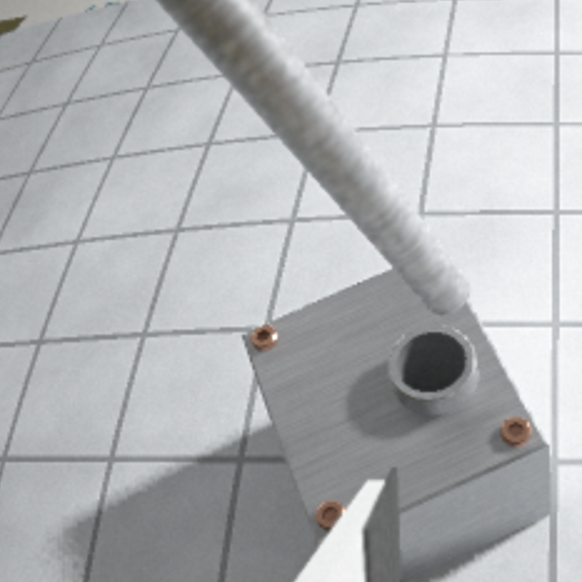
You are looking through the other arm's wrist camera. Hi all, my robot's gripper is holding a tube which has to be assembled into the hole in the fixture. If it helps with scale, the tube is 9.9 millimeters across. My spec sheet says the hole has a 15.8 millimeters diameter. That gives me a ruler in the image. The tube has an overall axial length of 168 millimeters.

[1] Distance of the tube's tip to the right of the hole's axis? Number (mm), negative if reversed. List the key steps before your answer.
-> Tip at [448, 294], hole at [431, 361]
Gap along the axis ≈ 19.0 mm
Pushed straight in, it lands at [457, 344]
Its miss has a component of 29.9 px to the right
Scale that way ≈ 4.49 px/mm
Offset = 29.9 / 4.49 = 6.7 mm
=> 6.7
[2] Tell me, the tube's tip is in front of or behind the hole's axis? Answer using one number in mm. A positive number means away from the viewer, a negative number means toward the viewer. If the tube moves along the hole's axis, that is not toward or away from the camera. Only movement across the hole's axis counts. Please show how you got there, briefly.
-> Tip at [448, 294], hole at [431, 361]
Gap along the axis ≈ 19.0 mm
Pushed straight in, it lands at [457, 344]
Its miss has a component of 10.6 px away from the viewer
Scale that way ≈ 3.75 px/mm
Offset = 10.6 / 3.75 = 2.8 mm
=> 2.8
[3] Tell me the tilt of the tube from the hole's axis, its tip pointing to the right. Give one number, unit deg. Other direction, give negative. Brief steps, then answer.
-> Tip at [448, 294]
50 mm back along its center line: [320, 137]
If it were straight, that would be at [412, 106]
The difference has a component of 97.8 px to the left
At about 6.48 px/mm, that's 97.8 / 6.48 = 15.1 mm
Its top leans asin(15.1 / 50) = 18° that way, so its tip points to the right
=> 18
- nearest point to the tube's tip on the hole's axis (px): [418, 312]
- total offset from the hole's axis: 7.2 mm
